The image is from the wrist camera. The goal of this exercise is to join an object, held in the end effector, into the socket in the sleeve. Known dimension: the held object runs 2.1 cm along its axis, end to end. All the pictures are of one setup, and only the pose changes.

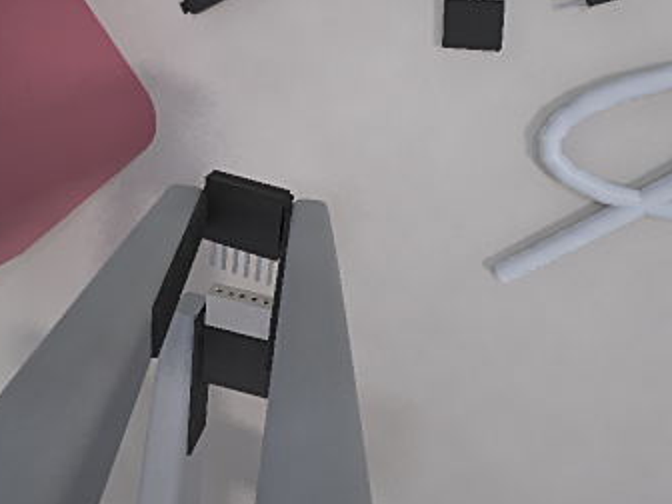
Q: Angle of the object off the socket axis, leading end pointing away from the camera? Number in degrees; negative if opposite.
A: -0.1
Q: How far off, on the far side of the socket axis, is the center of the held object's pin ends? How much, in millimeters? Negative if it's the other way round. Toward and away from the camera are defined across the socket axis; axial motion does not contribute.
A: -1
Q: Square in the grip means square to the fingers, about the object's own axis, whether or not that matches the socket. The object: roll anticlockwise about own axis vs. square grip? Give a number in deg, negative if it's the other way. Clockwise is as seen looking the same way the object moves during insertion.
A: -18.6

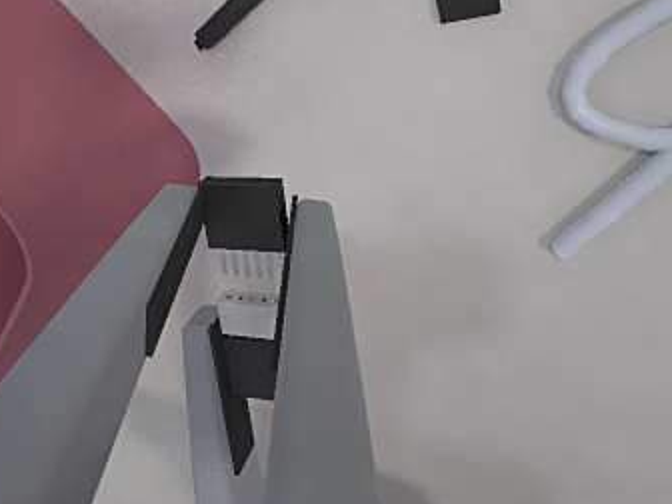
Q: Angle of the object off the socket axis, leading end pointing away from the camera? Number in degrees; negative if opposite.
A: 0.0
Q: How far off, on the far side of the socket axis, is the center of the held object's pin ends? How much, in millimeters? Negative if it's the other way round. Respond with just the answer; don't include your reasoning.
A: 0
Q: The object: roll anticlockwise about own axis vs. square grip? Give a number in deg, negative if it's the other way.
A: -16.8

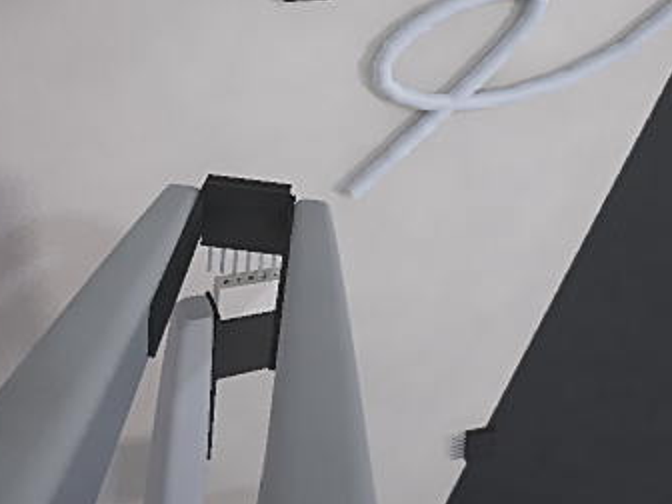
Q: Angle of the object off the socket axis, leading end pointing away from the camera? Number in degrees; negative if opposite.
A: +0.1
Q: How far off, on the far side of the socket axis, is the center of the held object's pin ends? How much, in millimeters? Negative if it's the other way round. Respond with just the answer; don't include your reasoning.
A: -1
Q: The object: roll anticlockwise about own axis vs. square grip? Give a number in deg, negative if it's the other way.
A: -1.2

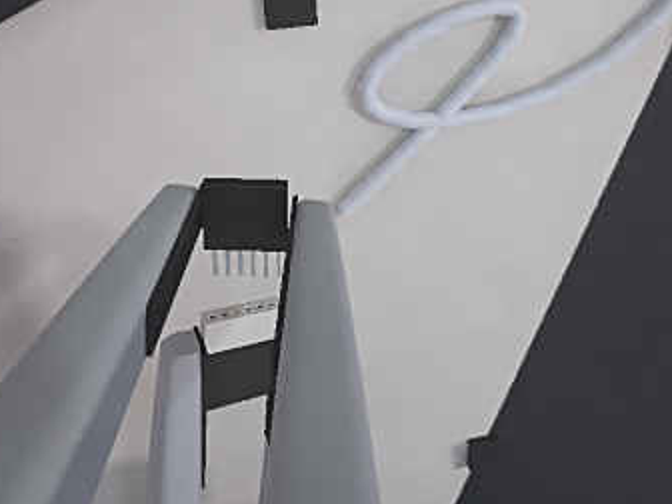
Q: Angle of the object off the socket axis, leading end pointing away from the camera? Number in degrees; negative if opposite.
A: -0.6
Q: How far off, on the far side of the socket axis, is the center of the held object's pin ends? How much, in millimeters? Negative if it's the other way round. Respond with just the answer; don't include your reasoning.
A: -2
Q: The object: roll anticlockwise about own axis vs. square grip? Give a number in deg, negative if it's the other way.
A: 0.0

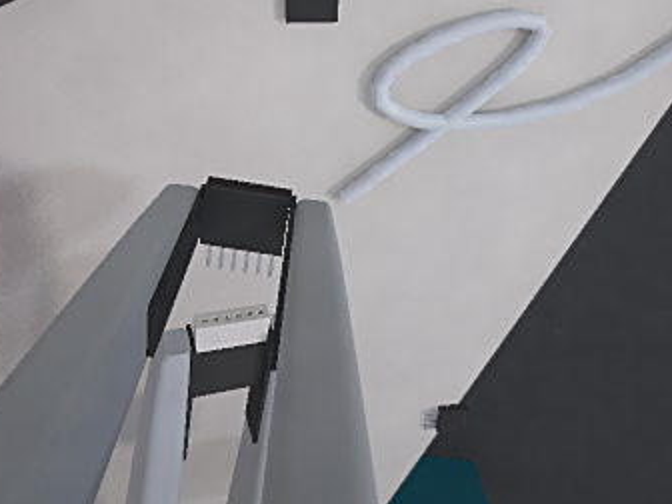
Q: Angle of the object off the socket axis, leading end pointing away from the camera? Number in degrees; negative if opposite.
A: -0.3
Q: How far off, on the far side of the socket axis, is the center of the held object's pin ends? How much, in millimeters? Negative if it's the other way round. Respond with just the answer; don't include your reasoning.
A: -5
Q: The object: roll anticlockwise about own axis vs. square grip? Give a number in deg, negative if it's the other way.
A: -1.0

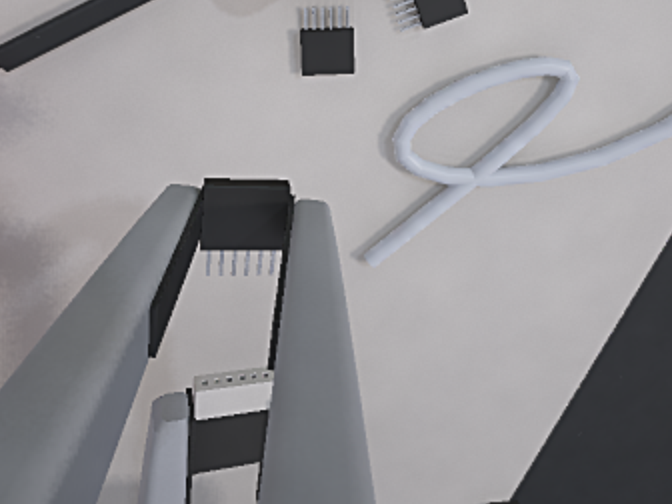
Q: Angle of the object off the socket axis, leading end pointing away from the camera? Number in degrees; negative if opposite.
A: -0.2
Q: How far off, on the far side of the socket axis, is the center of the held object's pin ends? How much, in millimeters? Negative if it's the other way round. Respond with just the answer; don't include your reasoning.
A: +5
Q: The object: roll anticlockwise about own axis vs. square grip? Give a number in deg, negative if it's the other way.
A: +11.9

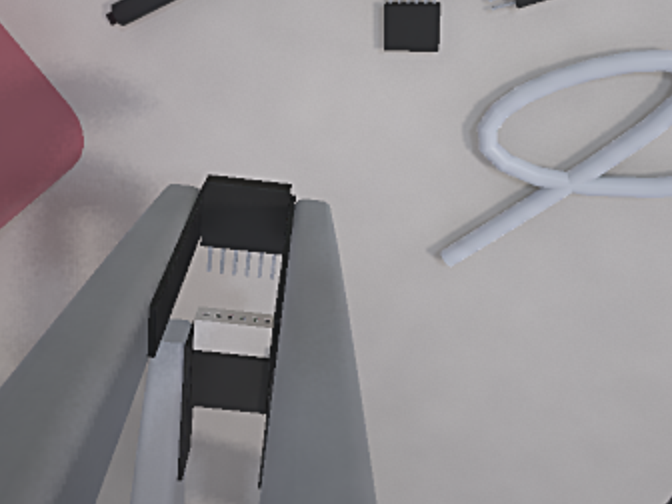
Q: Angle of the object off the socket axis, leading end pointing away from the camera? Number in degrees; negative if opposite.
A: 0.0
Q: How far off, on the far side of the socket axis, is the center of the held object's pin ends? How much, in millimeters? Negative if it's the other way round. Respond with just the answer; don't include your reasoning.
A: 0
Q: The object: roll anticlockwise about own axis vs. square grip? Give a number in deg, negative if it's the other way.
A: 0.0

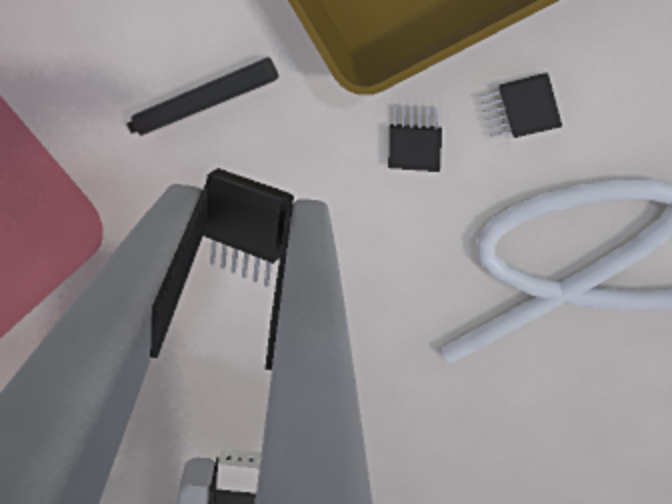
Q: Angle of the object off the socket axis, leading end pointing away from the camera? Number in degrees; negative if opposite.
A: +0.1
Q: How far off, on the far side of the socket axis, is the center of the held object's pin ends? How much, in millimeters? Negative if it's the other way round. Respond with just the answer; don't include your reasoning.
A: +1
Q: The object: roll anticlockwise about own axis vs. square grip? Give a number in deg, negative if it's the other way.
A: -23.8
